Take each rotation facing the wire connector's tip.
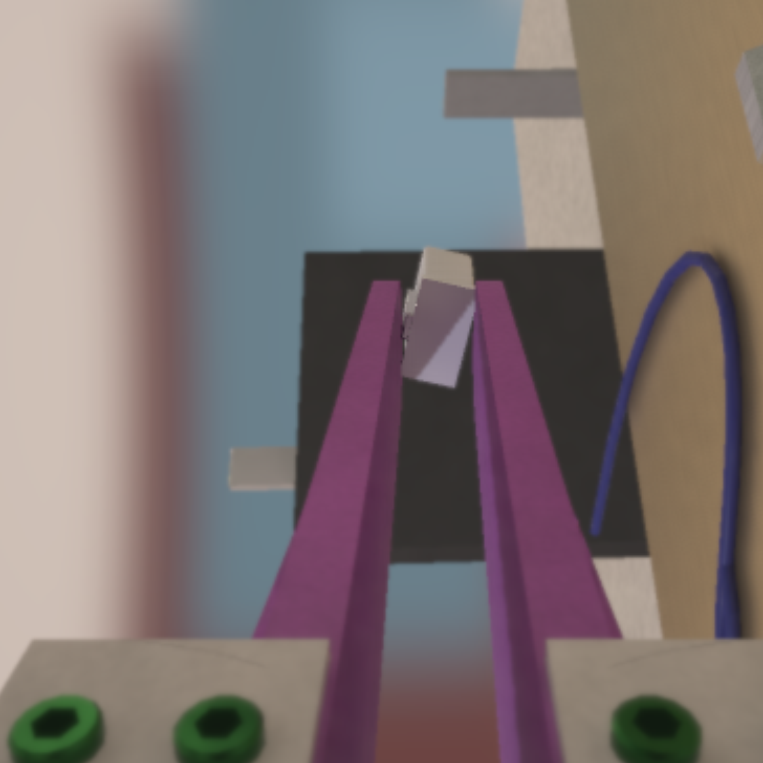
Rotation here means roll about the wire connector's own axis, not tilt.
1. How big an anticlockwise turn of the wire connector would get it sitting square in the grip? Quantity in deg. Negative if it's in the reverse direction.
-13
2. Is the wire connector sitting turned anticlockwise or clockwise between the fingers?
anticlockwise
